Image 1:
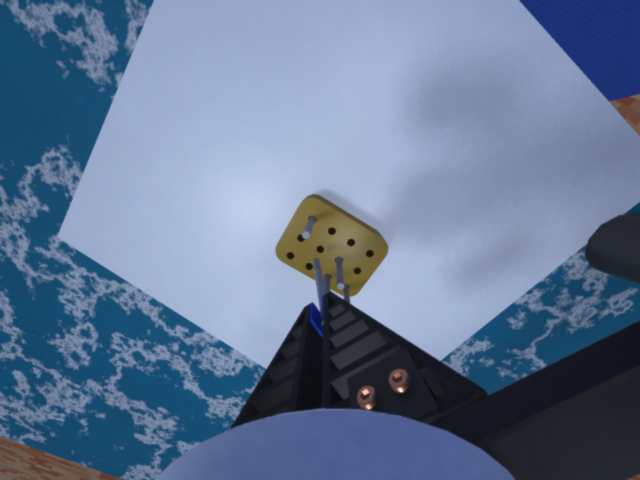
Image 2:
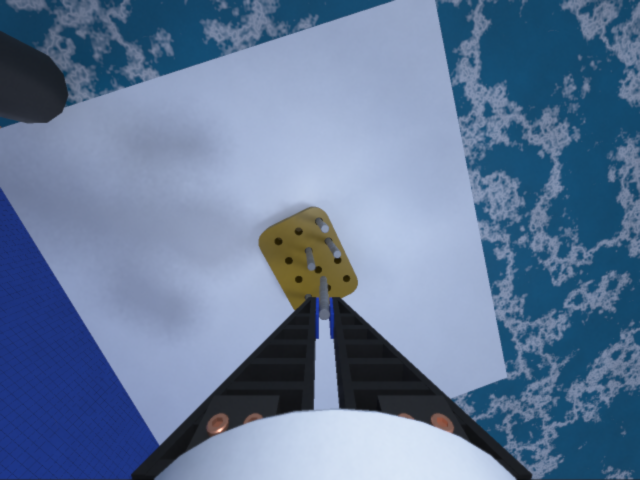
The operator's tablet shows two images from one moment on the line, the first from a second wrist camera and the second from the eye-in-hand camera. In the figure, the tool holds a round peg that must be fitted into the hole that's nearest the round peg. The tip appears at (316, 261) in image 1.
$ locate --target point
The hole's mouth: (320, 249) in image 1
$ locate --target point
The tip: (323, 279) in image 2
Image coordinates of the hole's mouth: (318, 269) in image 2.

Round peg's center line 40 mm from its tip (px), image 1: (321, 287)
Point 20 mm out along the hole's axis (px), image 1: (318, 257)
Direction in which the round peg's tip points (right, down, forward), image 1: [-0.09, -0.34, 0.94]
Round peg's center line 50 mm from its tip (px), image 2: (324, 299)
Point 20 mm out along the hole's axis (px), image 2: (320, 277)
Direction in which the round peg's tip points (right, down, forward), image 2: [0.01, -0.07, 1.00]
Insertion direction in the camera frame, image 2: [-0.09, -0.18, 0.98]
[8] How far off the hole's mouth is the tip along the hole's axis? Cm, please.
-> Unclear from this far: roughly 1.2 to 3.4 cm. A closer look would help.
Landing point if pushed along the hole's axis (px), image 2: (320, 269)
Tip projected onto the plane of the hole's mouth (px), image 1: (318, 250)
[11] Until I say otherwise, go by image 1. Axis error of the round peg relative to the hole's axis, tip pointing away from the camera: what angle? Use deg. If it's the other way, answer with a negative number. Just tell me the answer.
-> -1
